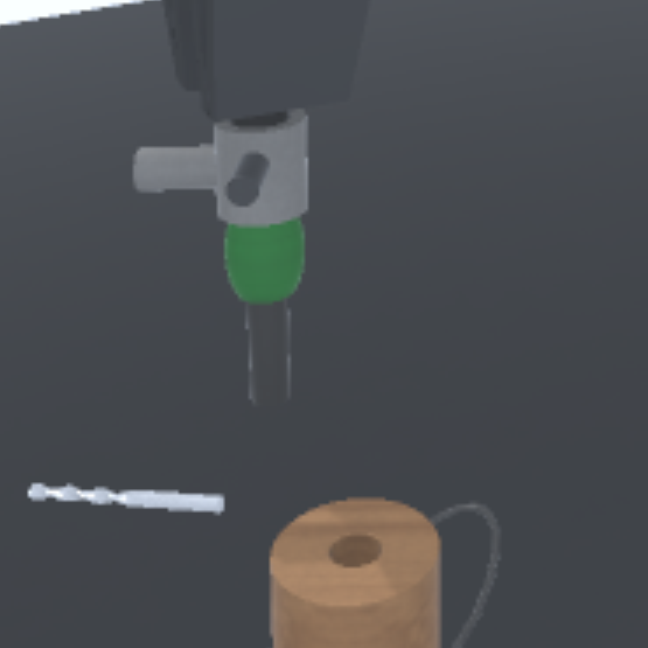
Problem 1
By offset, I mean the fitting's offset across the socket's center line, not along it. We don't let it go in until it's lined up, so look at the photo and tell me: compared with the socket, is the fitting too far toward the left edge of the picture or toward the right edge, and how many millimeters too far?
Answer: Toward the left edge, 8.1 mm
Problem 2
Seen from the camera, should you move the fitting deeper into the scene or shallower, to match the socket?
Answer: Shallower
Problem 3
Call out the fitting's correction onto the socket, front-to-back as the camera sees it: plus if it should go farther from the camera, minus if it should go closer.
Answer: -24.6 mm
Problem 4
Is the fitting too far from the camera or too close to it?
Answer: Too far from the camera, by 24.6 mm.
